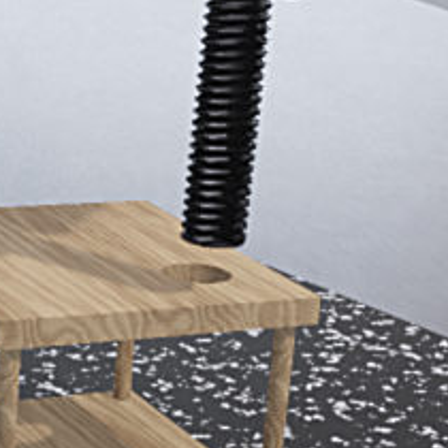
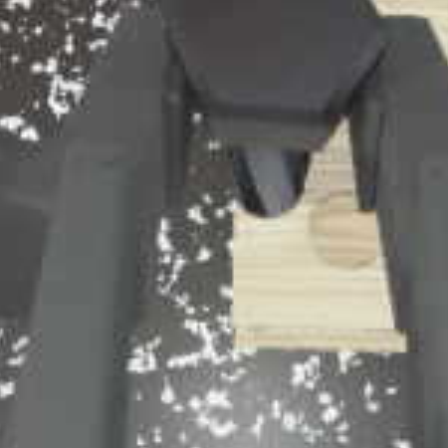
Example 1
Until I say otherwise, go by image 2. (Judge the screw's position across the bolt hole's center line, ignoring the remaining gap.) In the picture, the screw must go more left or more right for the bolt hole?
More right
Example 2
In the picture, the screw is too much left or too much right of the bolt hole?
Too much left
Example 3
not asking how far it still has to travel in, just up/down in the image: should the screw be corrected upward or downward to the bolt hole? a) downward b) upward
a
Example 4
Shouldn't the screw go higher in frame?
No
